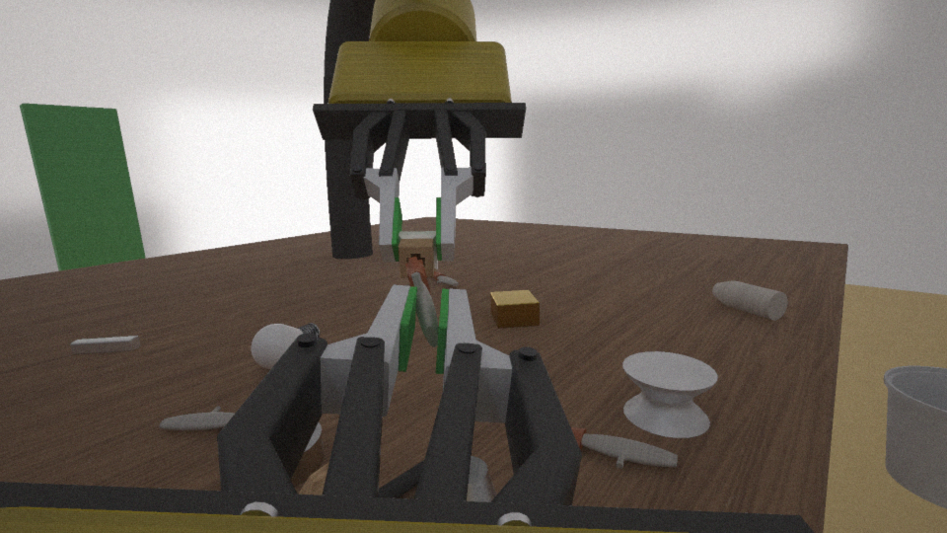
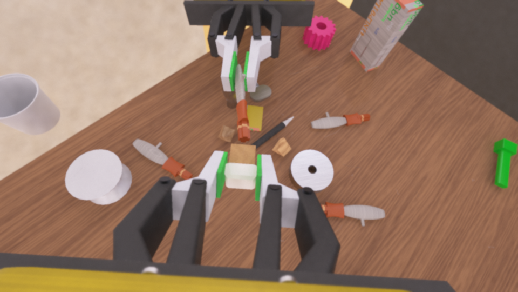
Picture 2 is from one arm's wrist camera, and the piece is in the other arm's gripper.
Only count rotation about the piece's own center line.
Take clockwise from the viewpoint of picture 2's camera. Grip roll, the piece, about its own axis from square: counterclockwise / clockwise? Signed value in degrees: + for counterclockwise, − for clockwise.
-17.7

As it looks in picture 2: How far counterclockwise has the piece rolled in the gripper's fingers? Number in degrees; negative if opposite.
-17.7

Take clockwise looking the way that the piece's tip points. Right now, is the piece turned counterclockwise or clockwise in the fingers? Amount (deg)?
Counterclockwise, 17.7 degrees

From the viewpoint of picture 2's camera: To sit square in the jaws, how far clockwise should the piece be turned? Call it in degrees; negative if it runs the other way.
-17.7
